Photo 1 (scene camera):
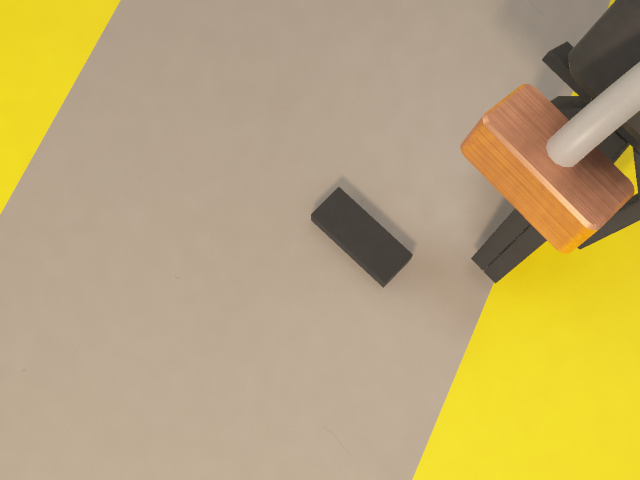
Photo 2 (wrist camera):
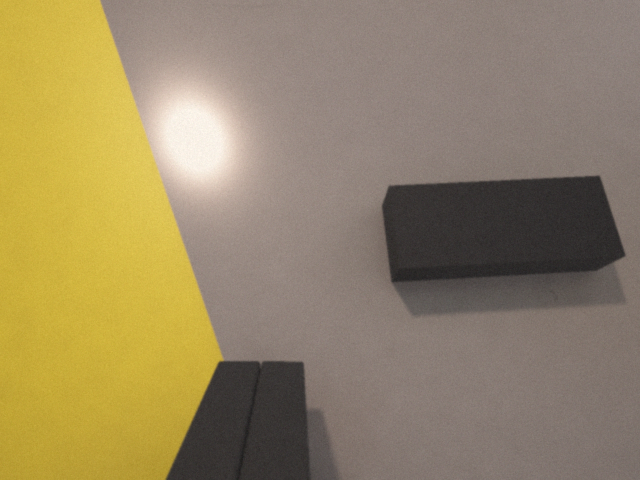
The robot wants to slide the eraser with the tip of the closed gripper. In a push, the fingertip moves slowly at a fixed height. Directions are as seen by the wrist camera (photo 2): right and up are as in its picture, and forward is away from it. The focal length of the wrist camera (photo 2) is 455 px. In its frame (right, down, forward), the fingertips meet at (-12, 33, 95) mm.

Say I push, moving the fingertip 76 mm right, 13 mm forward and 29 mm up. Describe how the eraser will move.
It slides, and turns counterclockwise by about 5° (seen from above).

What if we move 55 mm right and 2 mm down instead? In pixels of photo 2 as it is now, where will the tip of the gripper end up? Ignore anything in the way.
(527, 404)
